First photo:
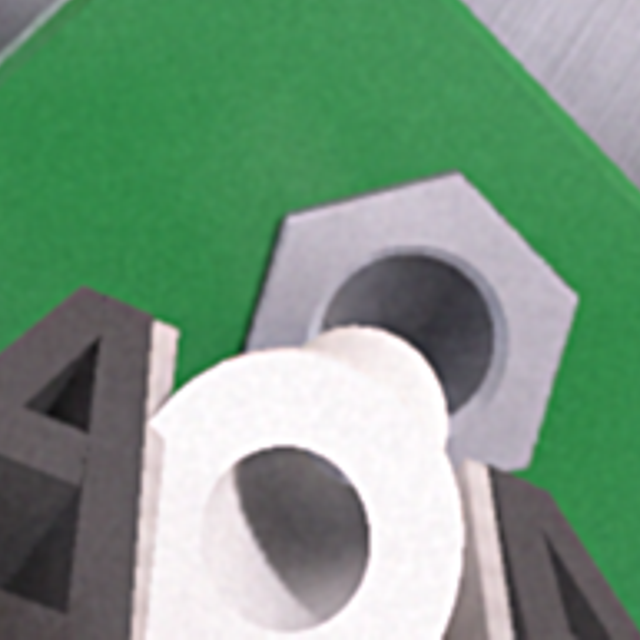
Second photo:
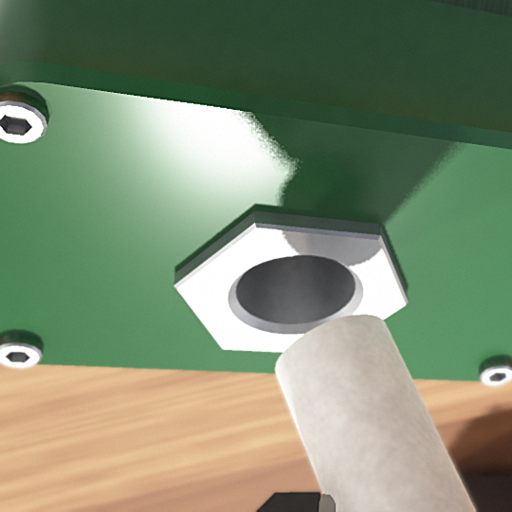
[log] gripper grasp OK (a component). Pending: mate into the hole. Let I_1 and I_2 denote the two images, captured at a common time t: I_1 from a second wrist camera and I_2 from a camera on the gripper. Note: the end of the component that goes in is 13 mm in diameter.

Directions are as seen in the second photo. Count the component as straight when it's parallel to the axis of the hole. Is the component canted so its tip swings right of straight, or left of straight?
Left
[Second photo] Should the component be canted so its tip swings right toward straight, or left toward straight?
Right
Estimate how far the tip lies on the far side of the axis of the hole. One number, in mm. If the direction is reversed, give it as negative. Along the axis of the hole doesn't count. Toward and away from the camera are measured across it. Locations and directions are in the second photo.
-4.1
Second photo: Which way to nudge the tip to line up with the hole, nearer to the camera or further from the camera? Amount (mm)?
4.1 mm further
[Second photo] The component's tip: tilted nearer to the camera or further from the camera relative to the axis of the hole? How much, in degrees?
5 degrees nearer
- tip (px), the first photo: (356, 420)
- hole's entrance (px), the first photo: (409, 345)
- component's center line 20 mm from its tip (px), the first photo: (321, 478)
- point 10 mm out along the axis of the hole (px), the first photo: (428, 396)
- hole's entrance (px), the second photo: (296, 297)
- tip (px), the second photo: (332, 349)
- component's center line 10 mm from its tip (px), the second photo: (366, 429)
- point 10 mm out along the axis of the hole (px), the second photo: (299, 369)
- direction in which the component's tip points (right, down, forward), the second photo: [-0.44, -0.73, 0.53]
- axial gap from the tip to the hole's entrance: 10.3 mm
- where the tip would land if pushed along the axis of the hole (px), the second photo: (327, 274)
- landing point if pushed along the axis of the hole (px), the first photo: (342, 365)
